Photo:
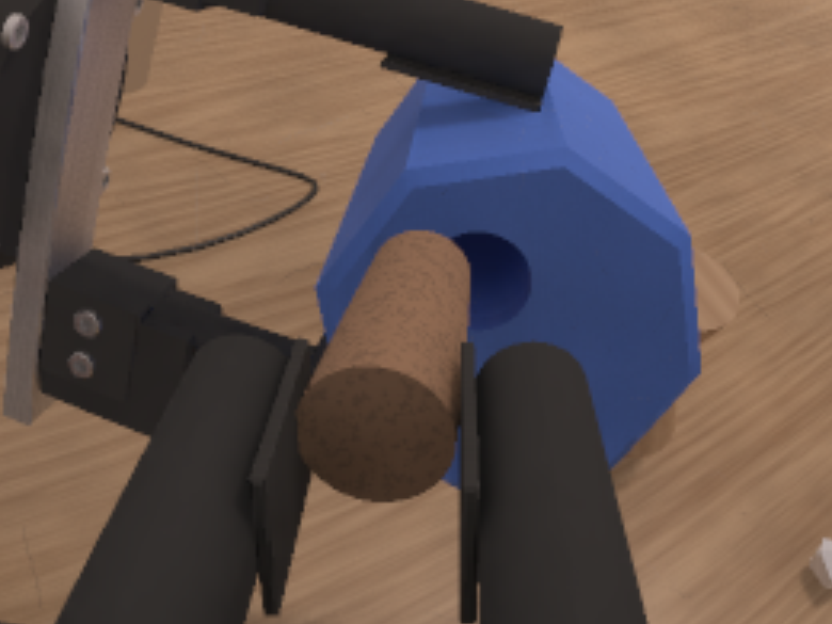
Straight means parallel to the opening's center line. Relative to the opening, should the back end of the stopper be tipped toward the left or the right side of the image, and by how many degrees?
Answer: Toward the right side, 3 degrees
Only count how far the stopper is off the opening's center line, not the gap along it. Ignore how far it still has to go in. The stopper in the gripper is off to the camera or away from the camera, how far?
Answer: To the camera, 2.7 mm.
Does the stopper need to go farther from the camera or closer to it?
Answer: Farther from the camera, by 2.7 mm.
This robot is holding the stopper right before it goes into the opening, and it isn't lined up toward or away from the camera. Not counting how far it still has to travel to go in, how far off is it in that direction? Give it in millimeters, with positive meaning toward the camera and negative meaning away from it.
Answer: +2.7 mm
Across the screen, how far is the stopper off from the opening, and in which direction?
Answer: 6.7 mm to the left
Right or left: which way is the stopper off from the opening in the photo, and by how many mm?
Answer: Left, 6.7 mm
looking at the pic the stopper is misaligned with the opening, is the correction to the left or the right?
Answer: to the right
